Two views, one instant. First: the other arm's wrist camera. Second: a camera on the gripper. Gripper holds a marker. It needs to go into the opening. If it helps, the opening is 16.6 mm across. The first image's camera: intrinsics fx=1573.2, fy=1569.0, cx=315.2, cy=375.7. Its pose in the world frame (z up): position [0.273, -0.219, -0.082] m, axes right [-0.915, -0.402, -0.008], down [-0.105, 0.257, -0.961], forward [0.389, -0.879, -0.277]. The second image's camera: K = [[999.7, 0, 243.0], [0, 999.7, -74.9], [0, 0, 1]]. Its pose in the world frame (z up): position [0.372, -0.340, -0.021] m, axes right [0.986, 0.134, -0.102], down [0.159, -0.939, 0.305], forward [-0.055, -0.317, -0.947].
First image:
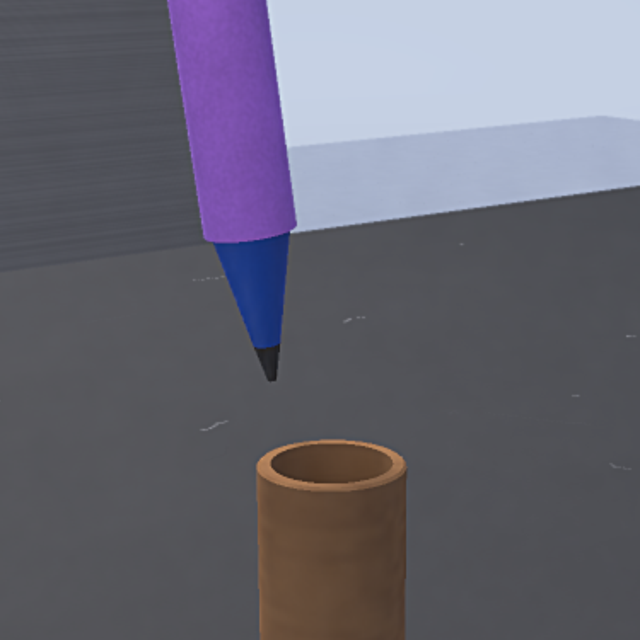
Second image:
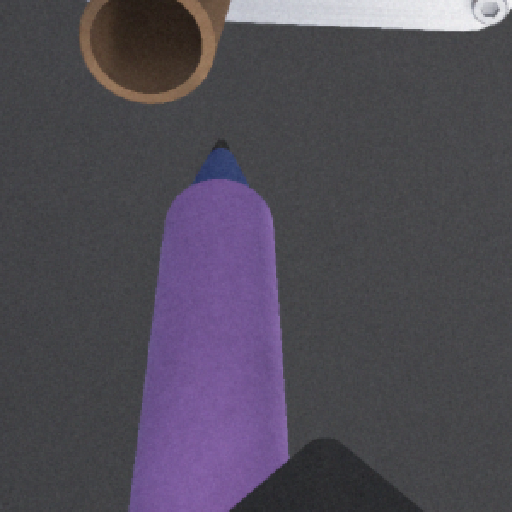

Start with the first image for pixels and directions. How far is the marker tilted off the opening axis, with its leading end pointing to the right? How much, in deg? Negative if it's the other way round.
6.9
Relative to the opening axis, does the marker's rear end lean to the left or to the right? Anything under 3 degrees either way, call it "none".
Left
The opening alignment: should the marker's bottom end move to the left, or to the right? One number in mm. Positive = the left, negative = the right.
-8.1
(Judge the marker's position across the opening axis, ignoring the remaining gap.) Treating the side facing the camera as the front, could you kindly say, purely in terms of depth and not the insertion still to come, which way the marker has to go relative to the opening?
Toward the front
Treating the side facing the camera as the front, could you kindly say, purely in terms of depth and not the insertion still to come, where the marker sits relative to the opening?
Behind it
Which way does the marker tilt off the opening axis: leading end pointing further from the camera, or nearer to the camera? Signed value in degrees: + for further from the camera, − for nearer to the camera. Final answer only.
1.2
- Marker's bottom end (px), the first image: (272, 380)
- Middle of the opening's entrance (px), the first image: (331, 462)
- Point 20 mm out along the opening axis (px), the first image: (330, 319)
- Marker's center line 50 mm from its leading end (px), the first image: (220, 25)
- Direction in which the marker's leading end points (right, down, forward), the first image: [0.13, 0.95, 0.30]
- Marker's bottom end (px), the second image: (221, 142)
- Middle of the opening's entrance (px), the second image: (145, 42)
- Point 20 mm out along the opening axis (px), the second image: (115, 108)
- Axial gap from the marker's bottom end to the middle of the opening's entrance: 7.5 mm
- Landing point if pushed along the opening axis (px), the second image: (227, 116)
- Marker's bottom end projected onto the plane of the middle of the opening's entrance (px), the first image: (272, 430)
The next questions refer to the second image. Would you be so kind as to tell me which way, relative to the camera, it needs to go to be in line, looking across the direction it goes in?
Toward the camera
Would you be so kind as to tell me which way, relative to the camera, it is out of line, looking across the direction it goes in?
Away from the camera
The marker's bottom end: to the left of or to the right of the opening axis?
Right
